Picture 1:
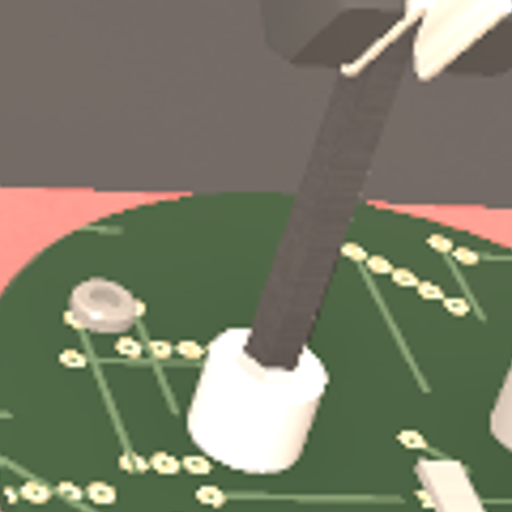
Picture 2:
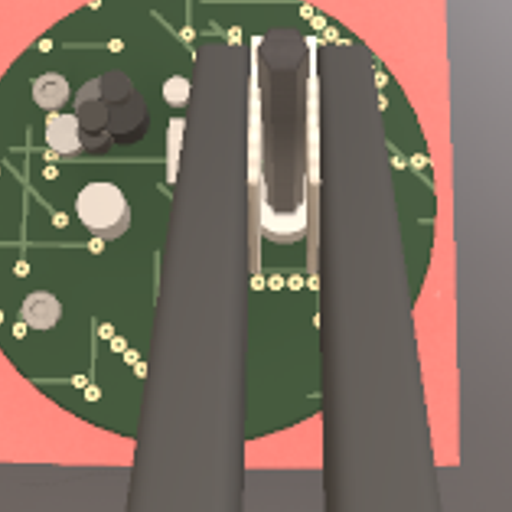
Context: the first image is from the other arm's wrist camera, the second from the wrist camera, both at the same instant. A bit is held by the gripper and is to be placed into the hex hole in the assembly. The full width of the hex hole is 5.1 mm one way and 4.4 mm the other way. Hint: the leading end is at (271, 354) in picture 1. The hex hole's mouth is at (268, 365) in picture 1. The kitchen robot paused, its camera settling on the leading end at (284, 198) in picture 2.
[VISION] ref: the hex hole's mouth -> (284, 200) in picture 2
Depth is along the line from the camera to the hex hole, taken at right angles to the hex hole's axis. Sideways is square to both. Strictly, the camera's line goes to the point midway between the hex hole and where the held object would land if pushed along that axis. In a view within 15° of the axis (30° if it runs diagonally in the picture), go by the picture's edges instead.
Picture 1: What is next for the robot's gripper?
It's lined up and straight, so guide it straight in.

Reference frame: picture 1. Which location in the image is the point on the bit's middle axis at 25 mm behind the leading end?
(371, 73)

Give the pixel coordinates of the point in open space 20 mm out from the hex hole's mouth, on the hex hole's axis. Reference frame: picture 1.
(345, 144)

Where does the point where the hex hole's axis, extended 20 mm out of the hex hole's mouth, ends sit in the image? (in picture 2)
(284, 160)

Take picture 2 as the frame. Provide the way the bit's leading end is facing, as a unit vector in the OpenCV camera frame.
[0.00, 0.29, 0.96]

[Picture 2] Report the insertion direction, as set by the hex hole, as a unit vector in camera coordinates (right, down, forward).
[0.00, 0.29, 0.96]

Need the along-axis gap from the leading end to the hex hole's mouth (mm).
1 mm

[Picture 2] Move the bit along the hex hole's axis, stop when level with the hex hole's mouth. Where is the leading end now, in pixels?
(284, 200)

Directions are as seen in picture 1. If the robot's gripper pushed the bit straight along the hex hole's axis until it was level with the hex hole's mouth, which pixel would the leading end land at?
(267, 365)

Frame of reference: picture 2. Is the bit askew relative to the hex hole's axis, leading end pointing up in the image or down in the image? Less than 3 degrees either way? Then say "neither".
neither
